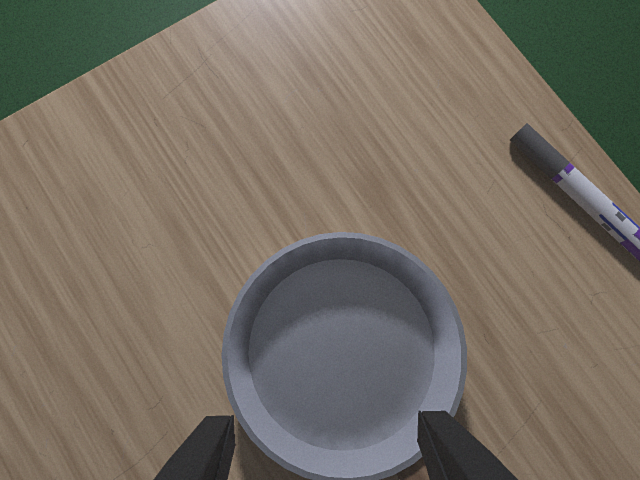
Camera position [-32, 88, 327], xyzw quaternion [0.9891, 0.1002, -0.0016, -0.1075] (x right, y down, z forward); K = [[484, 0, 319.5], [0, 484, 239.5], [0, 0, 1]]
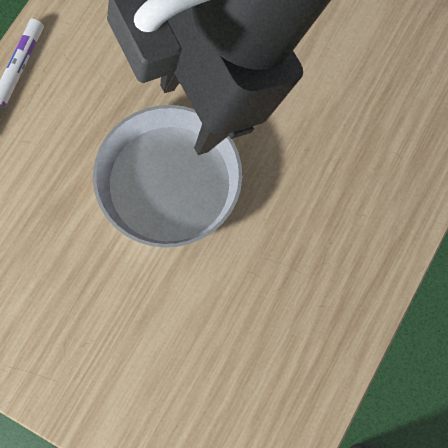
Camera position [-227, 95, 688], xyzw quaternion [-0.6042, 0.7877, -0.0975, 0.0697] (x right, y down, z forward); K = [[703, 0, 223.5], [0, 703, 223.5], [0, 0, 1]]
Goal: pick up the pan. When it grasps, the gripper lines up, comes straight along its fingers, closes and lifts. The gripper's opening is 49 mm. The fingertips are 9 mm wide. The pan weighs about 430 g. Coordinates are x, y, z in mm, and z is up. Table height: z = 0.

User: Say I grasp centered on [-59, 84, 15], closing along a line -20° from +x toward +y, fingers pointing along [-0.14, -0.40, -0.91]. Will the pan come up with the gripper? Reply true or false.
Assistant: false
